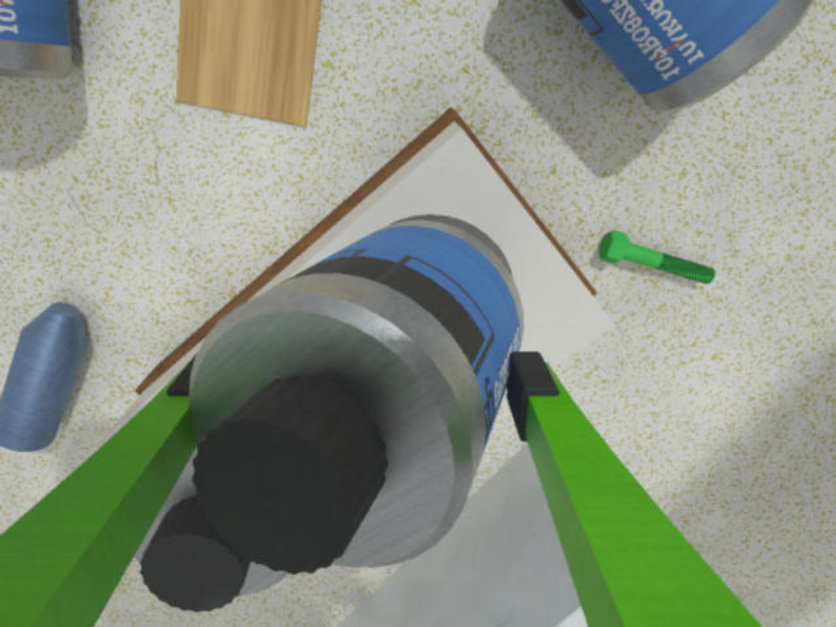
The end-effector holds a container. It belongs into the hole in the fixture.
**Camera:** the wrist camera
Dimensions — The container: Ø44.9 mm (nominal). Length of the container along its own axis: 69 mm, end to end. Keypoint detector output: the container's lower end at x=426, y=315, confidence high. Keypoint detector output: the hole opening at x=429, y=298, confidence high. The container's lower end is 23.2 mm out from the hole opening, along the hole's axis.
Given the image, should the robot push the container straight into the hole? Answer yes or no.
No. Tilt the container's rear end 17.8° right and 3.9° to the far side, pivoting on its leading end. Move the container 1.1 mm right and 4.8 mm to the far side. Then slide it straight in.
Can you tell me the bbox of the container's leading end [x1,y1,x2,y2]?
[345, 227, 515, 395]
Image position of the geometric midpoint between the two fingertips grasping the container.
x=369, y=375
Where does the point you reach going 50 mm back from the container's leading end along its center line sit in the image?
x=333, y=424
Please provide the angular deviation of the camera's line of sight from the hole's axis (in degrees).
20.9°
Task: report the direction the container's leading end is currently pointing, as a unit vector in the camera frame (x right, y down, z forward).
[0.31, -0.32, 0.90]
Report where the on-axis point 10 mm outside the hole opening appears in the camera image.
x=430, y=312
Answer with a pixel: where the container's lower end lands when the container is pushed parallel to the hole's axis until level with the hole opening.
x=423, y=282
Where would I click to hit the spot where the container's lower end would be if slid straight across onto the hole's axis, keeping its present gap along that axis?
x=432, y=334
